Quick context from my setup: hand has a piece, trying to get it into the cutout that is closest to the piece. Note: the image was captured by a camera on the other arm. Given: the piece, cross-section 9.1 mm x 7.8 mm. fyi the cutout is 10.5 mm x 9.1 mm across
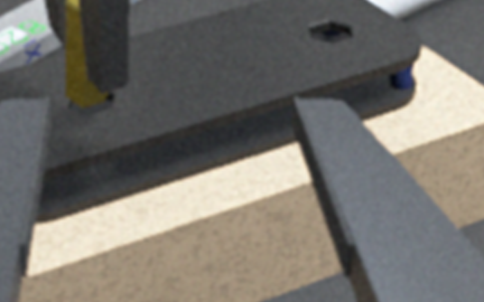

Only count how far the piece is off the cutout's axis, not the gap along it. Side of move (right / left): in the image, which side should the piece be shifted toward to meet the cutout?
Right
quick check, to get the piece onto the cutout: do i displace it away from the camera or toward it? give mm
away from the camera, 6.3 mm
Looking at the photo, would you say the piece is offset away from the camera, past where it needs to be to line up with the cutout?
No
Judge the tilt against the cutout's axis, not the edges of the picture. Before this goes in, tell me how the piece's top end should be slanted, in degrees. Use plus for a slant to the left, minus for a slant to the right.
+6°
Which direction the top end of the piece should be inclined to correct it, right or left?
It should be inclined to the left.
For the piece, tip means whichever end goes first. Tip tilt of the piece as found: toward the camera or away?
As found, the tip is tilted 21° away from the camera.
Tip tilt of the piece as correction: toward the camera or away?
As correction, the tip should be tilted 21° toward the camera.
